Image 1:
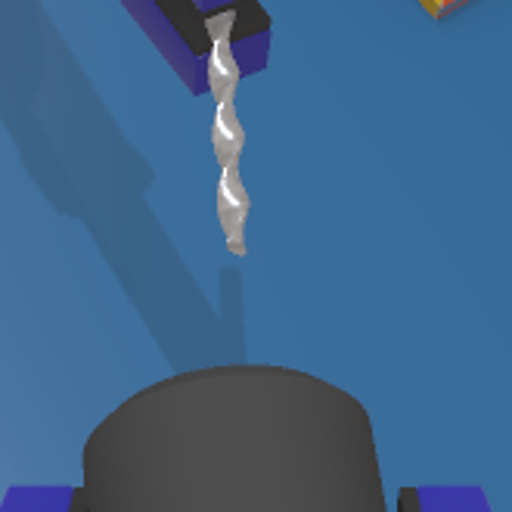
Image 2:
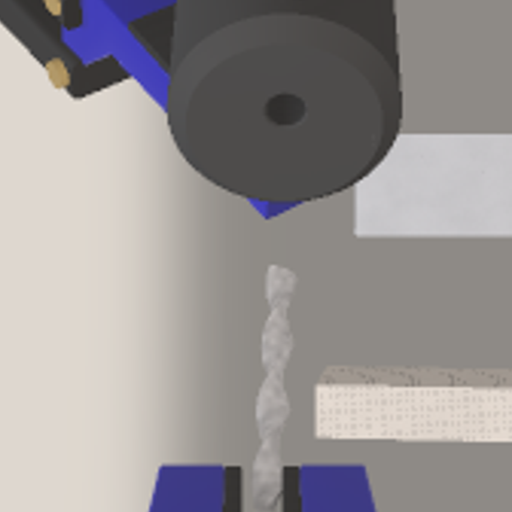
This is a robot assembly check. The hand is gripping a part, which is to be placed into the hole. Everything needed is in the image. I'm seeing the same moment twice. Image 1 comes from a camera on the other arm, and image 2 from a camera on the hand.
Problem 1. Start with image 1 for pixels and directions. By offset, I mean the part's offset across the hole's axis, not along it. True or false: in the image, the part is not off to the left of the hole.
True
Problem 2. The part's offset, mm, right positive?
6 mm
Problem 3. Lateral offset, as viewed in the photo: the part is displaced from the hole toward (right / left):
Right
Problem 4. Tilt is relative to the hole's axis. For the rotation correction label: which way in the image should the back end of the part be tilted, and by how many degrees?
Left, 4°
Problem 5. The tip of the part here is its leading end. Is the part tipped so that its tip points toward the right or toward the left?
Its tip points toward the left.
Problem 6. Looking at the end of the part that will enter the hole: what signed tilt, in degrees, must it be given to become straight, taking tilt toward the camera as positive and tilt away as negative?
2°
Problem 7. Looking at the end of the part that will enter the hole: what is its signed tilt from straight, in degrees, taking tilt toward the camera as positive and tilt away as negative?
-2°
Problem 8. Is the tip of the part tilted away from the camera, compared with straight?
Yes
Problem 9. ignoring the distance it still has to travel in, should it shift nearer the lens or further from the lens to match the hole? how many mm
nearer the lens, 1 mm
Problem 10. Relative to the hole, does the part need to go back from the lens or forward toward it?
Forward toward the lens, 1 mm.
